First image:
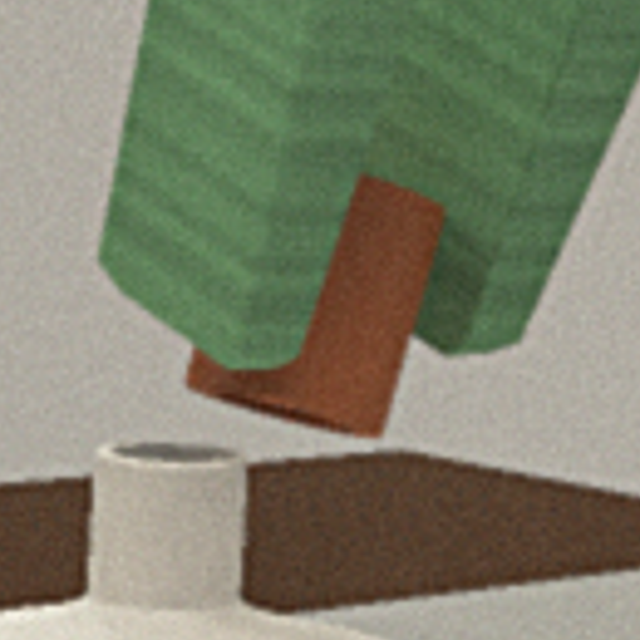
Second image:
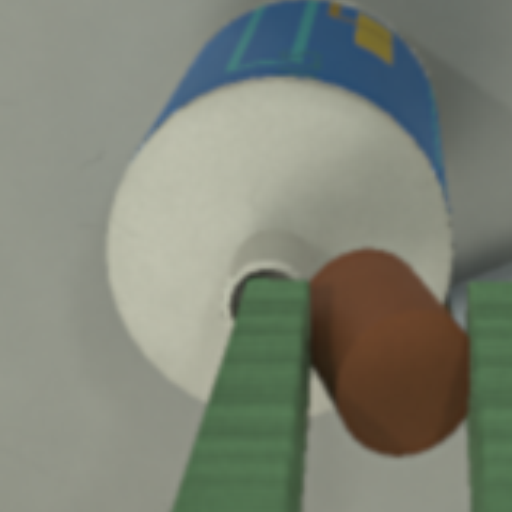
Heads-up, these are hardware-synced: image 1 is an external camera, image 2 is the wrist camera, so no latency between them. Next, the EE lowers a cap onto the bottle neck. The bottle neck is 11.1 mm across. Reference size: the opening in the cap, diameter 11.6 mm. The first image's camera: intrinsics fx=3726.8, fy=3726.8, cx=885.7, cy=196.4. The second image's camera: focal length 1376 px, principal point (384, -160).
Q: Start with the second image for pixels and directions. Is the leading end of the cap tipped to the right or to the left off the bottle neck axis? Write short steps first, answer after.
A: Leading end at (361, 313)
10 mm back along its center line: (385, 349)
If it were straight, that would be at (359, 351)
The difference has a component of 26.6 px to the right
At about 9.06 px/mm, that's 26.6 / 9.06 = 2.9 mm
Its tail end leans asin(2.9 / 10) = 17° that way, so its leading end points to the left
So: Left

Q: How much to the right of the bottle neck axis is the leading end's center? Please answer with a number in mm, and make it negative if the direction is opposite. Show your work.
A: Leading end at (361, 313), bottle neck at (267, 305)
Gap along the axis ≈ 2.3 mm
Pushed straight on, it lands at (361, 305)
Its miss has a component of 93.2 px to the right
Scale that way ≈ 8.39 px/mm
Offset = 93.2 / 8.39 = 11.1 mm
So: 11.1

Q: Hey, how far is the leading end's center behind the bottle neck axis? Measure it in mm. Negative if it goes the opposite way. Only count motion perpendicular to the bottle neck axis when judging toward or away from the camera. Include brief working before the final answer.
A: The second image: leading end at (361, 313), bottle neck at (267, 305)
The first image: leading end at (282, 412), bottle neck at (172, 453)
Let g be the gap along the axis, d the offset away from the second image's camera, and s the offset to the right in the second image
s ≈ 11.1 mm
In the second image it looks -1.4 mm out along the axis: 0.4 g + 0.91 d - 0.07 s = -1.4
In the first image it looks 3.5 mm out along the axis: 0.99 g - 0.12 d + 0.08 s = 3.5
Solving: g = 2.4 mm, d = -1.8 mm
So: -1.8
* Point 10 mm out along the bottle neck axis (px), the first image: (180, 319)
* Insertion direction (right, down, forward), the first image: [-0.07, 1.00, 0.07]
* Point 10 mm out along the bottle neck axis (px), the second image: (259, 342)
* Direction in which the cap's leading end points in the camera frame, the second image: [-0.29, -0.07, 0.95]
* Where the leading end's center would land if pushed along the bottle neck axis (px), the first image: (280, 443)
